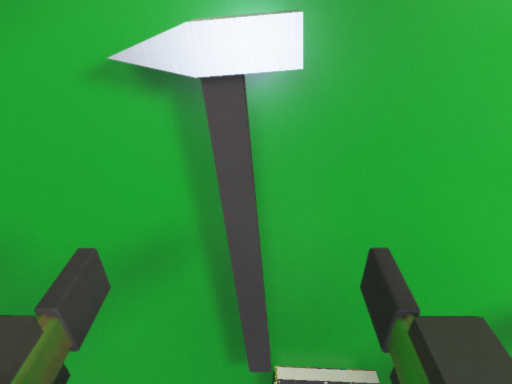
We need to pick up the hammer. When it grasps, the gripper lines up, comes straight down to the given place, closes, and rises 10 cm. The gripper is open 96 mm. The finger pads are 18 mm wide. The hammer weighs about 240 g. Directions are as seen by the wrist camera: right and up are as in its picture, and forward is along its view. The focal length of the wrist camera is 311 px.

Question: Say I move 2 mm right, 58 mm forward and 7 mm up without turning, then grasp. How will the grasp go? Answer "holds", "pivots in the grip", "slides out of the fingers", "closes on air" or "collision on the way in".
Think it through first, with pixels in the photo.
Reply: Open fingertips: [158, 229] and [330, 229]
Their height above the table: 21 mm
Way in: clear.
Between the pads: nothing. They close 5 mm short of it.
Answer: closes on air

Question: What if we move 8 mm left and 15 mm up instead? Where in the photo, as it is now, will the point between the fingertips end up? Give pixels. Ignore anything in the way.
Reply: [213, 227]

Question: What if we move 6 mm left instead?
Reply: [216, 268]

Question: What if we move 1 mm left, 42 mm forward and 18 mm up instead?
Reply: [236, 212]

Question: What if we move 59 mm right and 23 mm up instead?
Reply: [394, 204]

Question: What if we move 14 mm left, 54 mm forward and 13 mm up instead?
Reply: [215, 220]

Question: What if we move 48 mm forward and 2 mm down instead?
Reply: [240, 249]

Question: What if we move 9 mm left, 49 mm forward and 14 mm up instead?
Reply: [222, 218]

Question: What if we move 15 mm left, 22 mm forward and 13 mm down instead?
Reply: [202, 286]
